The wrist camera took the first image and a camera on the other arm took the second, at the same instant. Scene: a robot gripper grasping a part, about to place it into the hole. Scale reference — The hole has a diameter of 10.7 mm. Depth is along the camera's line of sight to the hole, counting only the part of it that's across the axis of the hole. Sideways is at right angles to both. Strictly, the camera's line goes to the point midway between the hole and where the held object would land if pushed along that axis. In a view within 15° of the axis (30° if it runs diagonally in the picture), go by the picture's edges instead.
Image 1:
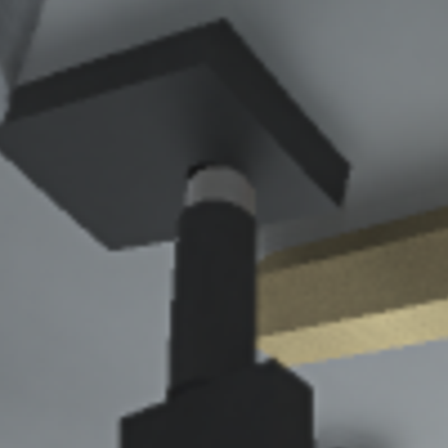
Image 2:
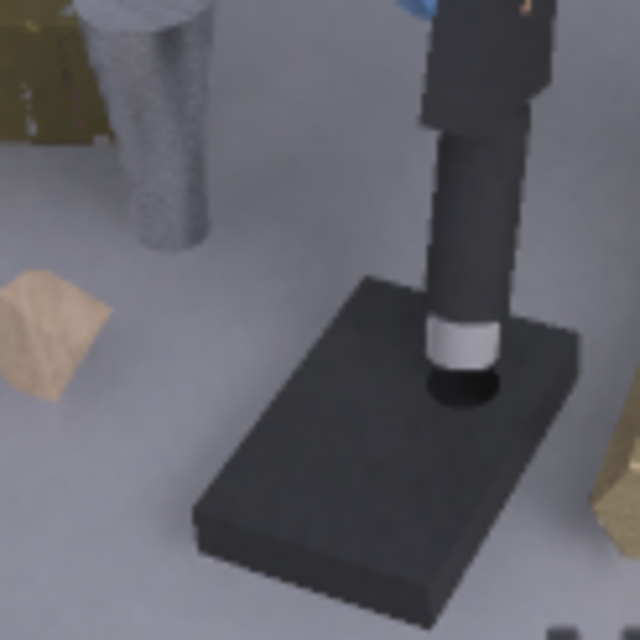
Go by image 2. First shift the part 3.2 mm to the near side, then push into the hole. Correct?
Not yet. Swing the part's rear end 6° left and 15° to the near side, pivoting on its tip. Then make that move, and guide it straight in.
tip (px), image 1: (220, 189)
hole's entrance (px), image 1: (217, 184)
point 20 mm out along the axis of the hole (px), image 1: (184, 293)
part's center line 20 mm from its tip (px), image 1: (214, 293)
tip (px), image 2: (460, 354)
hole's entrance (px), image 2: (463, 383)
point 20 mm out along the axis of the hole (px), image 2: (461, 276)
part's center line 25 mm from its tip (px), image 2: (477, 195)
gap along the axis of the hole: 2.7 mm
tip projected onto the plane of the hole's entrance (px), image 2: (461, 368)
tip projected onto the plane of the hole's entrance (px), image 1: (224, 175)
